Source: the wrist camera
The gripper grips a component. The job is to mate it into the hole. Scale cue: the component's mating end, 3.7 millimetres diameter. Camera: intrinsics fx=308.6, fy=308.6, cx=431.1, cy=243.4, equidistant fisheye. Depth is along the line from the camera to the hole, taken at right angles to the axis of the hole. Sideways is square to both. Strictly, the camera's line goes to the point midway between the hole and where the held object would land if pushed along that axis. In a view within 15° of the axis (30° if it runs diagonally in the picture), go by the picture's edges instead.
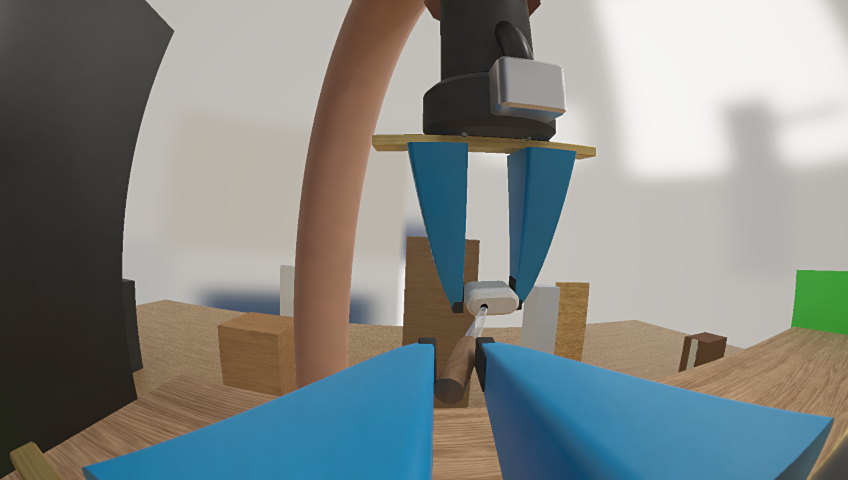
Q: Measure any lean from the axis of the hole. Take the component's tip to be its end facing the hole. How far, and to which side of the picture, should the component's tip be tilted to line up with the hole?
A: 14° to the left

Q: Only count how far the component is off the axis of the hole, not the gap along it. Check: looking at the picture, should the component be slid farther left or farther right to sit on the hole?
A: Farther right

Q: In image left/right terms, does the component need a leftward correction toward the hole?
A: No

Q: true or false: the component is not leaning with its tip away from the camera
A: false

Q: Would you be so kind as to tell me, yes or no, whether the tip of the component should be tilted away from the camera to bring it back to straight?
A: No
